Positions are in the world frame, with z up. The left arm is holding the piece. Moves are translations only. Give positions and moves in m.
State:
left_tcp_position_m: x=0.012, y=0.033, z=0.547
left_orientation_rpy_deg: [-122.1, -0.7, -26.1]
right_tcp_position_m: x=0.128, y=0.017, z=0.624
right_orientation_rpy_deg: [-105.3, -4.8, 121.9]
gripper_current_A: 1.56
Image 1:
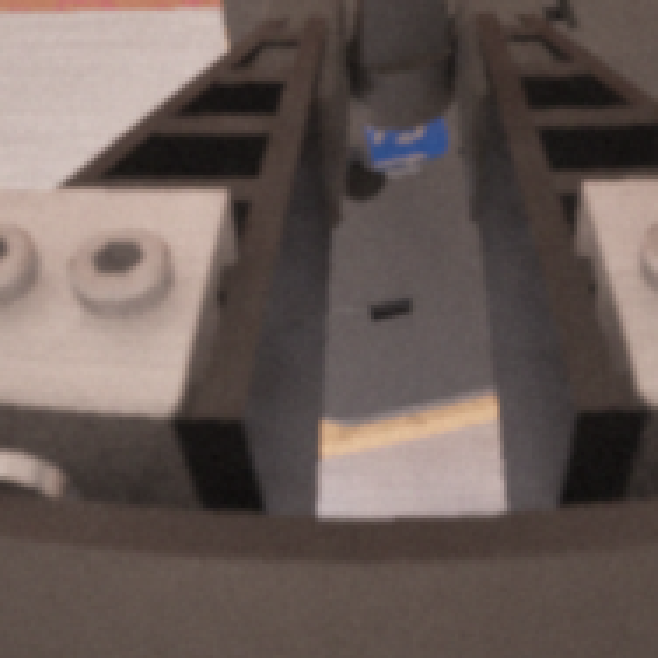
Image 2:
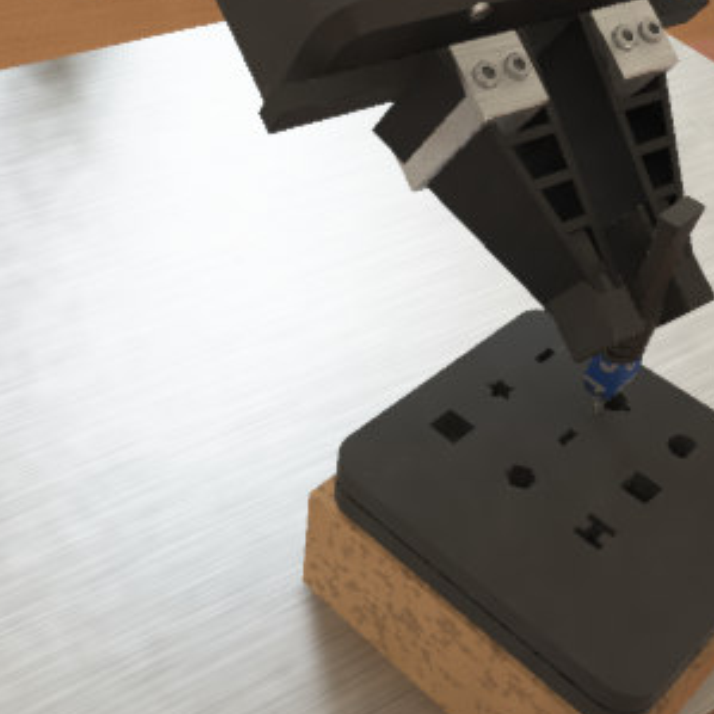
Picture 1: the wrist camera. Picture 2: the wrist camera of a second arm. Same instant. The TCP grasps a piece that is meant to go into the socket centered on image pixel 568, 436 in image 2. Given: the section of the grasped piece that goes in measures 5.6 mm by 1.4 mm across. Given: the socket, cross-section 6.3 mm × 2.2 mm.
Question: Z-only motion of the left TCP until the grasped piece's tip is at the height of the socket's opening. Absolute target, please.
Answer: x=0.012, y=0.033, z=0.547
